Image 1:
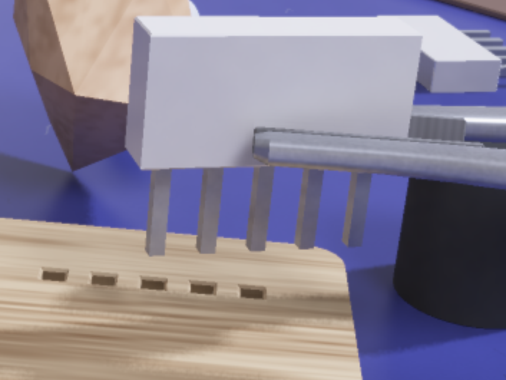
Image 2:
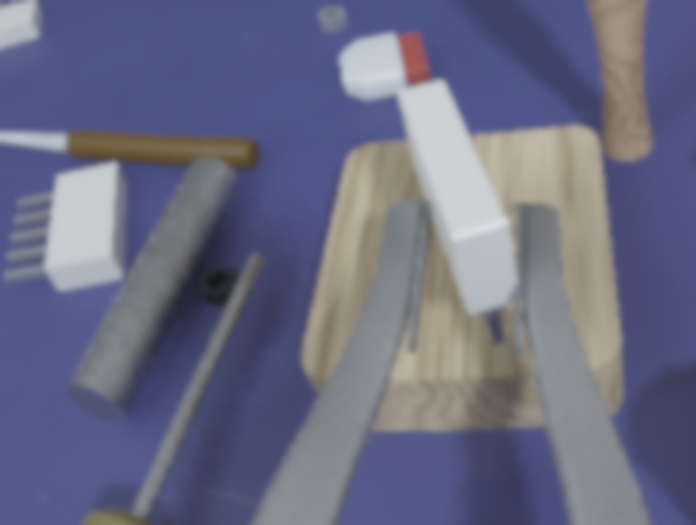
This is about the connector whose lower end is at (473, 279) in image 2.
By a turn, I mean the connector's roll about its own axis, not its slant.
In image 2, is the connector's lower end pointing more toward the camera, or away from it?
Away

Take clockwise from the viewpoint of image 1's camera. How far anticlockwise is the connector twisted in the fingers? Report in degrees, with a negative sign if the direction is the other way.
18

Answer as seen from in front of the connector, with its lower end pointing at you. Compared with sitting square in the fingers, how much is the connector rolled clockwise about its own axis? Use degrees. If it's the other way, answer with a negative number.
18
